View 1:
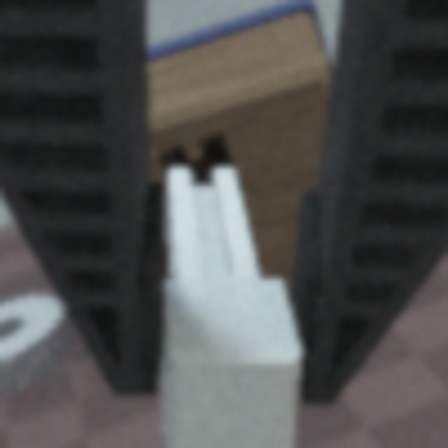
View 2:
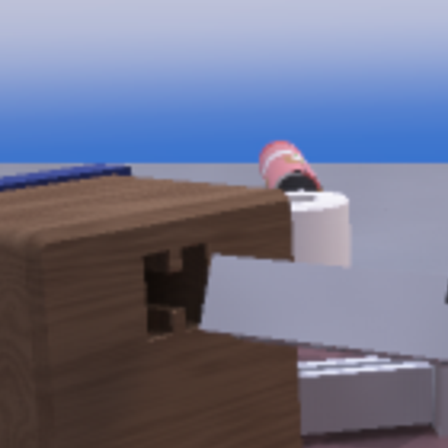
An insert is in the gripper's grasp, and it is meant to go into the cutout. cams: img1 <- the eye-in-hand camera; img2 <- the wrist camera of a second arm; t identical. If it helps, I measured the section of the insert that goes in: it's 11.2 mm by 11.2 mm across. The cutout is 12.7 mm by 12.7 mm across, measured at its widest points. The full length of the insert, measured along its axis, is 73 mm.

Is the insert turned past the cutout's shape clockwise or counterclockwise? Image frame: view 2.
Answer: clockwise
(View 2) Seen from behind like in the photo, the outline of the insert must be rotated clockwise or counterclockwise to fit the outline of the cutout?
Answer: counterclockwise
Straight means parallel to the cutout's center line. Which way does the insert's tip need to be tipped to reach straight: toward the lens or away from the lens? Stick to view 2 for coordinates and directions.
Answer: Away from the lens, by 3°.
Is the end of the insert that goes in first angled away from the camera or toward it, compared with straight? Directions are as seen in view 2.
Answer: toward
